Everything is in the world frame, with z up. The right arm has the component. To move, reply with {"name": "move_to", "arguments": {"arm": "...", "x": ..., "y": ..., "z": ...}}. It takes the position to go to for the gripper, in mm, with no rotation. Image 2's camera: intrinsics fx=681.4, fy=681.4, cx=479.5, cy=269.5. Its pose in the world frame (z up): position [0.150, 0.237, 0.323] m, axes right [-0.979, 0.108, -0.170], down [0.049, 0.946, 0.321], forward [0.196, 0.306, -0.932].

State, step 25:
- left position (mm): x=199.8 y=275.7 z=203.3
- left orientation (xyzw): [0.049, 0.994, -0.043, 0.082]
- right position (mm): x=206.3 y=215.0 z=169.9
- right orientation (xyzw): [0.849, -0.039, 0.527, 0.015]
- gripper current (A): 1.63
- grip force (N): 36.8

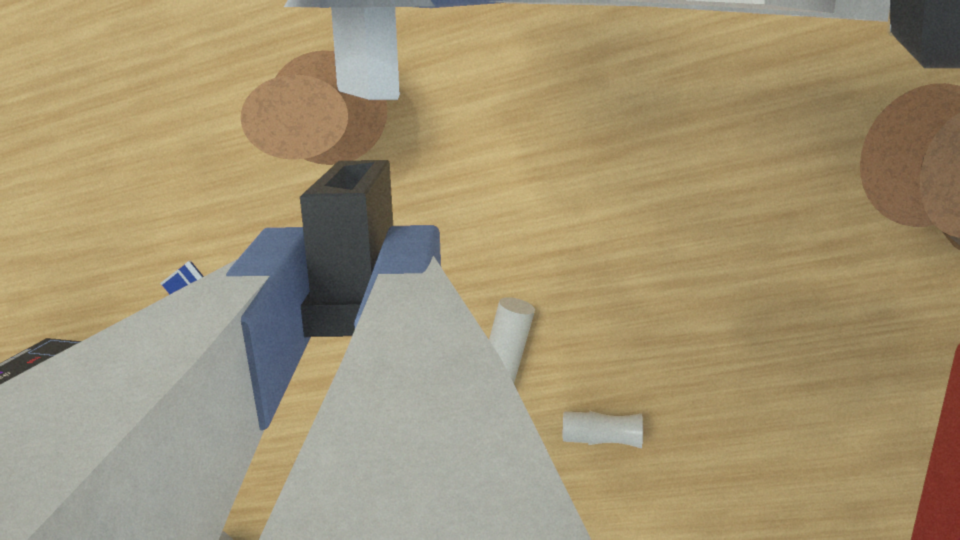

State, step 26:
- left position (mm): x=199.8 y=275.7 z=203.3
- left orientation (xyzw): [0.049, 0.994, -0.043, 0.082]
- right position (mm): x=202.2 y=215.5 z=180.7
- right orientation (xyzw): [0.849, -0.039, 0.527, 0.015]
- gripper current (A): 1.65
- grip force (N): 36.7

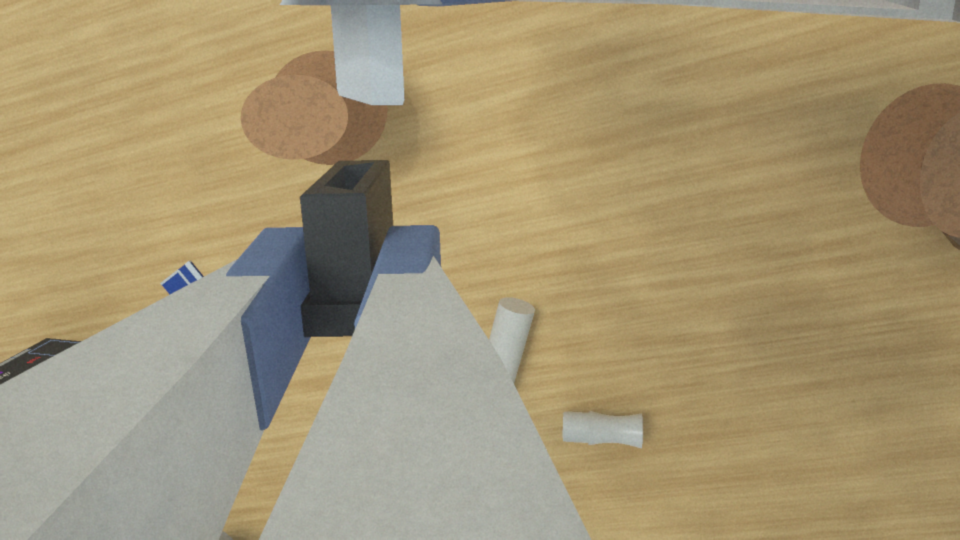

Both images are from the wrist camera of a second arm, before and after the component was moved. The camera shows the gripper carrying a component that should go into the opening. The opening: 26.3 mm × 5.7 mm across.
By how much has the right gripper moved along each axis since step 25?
x=-4.1 y=0.5 z=10.8

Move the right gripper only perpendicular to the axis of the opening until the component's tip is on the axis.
{"name": "move_to", "arguments": {"arm": "right", "x": 200.0, "y": 215.9, "z": 199.7}}
